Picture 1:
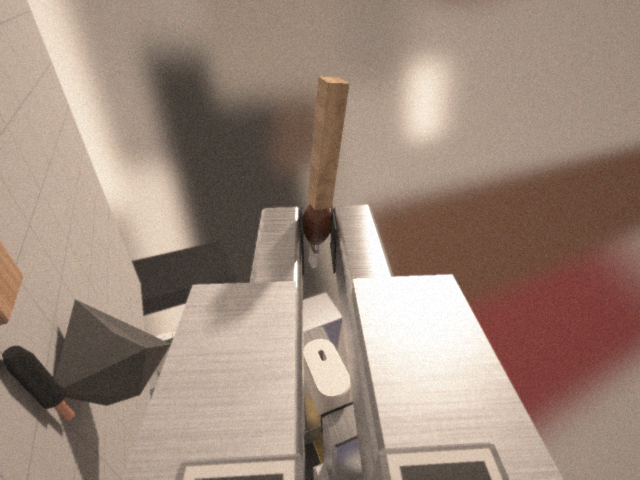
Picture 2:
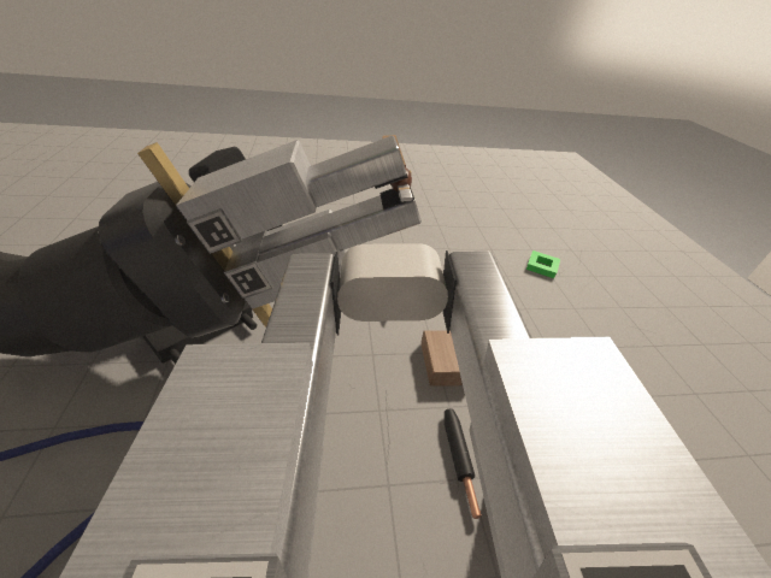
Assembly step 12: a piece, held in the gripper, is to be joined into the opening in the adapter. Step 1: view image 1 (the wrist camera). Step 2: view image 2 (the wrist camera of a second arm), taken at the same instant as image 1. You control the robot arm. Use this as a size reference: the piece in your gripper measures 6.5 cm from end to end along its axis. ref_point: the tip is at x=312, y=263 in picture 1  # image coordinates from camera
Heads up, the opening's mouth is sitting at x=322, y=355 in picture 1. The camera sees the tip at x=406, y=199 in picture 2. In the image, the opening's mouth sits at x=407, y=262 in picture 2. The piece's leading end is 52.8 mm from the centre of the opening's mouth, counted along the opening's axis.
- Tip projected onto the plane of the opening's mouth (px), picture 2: x=417, y=266

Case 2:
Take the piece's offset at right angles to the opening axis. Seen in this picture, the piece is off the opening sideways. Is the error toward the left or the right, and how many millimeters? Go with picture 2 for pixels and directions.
Toward the right, 2.9 mm

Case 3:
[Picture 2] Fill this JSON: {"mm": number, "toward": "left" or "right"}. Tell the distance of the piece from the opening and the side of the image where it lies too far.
{"mm": 2.9, "toward": "right"}
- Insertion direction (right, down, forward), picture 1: [0.03, 0.83, 0.56]
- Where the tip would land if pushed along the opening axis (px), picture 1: x=316, y=351
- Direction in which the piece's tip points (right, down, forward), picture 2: [0.11, 0.67, -0.73]

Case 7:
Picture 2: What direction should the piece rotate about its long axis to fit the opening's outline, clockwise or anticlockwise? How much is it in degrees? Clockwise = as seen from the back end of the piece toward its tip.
Anticlockwise, 2°

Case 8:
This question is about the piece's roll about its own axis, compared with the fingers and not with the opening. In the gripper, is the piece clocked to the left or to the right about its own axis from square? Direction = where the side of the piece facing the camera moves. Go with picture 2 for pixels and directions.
Right
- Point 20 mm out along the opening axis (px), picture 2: x=404, y=232
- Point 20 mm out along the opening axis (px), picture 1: x=321, y=326
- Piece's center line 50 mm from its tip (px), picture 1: x=327, y=134

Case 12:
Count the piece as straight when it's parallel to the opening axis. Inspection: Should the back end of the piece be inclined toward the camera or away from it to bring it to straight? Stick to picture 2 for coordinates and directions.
The back end should be inclined 7° away from the camera.

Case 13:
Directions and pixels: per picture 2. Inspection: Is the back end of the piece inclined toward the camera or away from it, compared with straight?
The back end is inclined 7° toward the camera.
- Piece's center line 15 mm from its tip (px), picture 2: x=401, y=182

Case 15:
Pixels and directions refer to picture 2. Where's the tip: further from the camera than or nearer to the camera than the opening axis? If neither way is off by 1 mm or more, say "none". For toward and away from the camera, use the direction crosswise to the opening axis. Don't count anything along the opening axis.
Further

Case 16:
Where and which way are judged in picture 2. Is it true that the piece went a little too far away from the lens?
Yes

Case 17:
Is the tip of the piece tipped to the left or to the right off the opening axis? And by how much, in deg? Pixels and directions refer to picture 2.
Right, 4°

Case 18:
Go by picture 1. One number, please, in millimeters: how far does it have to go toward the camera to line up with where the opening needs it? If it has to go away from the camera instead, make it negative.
+2.5 mm

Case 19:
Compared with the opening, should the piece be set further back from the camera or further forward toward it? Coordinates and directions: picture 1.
Further forward
